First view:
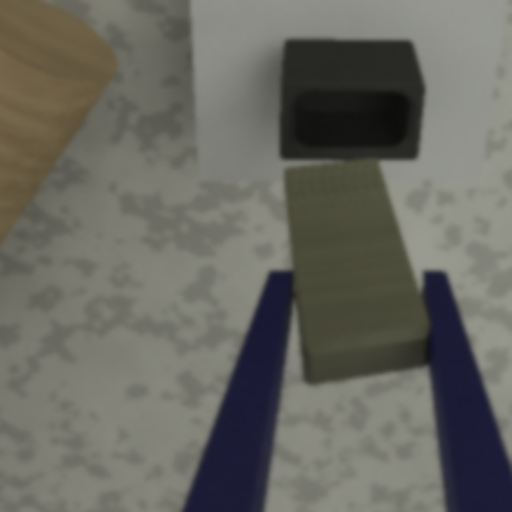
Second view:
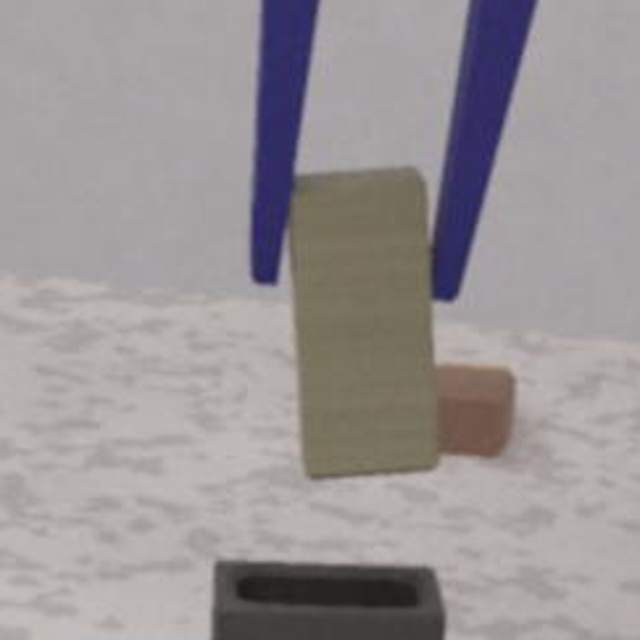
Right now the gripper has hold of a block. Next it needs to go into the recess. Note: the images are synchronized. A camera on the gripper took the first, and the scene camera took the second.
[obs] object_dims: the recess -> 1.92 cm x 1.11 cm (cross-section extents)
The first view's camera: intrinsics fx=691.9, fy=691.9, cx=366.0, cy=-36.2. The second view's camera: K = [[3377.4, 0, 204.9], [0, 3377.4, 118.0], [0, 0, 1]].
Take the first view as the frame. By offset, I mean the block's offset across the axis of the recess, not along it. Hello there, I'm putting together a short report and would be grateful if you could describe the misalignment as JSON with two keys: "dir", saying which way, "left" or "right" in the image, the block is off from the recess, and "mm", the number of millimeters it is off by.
{"dir": "left", "mm": 4}

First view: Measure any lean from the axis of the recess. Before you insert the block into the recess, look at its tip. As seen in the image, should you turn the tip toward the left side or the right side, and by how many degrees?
The right side, 6 degrees

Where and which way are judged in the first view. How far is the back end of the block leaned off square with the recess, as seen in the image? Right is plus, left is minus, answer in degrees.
6°

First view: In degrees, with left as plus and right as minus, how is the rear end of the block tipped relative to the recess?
-6°

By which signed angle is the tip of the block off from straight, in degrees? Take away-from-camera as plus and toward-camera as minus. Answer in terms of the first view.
+2°

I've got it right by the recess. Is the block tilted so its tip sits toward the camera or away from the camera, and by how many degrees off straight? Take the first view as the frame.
Tip away from the camera, 2°
